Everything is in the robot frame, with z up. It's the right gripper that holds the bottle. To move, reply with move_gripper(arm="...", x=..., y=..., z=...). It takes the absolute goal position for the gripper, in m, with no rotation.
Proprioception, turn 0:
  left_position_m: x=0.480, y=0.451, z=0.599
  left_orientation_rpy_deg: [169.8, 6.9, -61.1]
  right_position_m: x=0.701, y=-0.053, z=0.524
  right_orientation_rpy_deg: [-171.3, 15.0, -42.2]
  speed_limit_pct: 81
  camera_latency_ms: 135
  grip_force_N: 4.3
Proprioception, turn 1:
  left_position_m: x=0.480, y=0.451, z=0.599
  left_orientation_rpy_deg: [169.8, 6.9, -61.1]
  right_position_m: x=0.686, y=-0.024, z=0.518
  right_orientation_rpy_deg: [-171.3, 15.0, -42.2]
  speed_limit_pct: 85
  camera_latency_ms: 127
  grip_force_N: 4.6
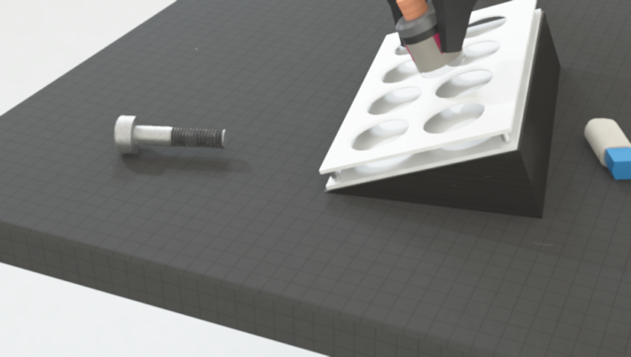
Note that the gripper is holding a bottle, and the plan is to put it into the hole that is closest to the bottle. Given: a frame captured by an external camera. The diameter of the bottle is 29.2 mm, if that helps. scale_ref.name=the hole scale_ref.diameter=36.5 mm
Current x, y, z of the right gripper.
x=0.686, y=-0.024, z=0.518
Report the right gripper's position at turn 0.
x=0.701, y=-0.053, z=0.524
